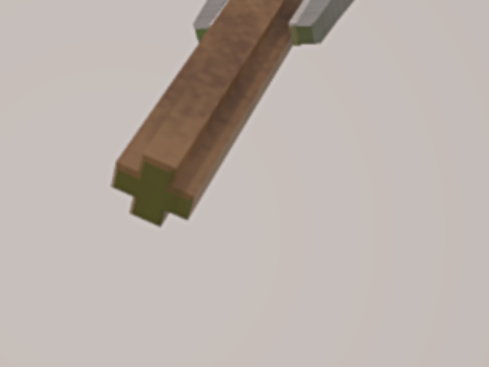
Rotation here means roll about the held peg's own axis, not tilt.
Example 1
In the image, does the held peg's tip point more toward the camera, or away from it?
toward
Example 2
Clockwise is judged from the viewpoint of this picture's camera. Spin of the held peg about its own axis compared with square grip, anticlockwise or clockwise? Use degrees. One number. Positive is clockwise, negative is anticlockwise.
27
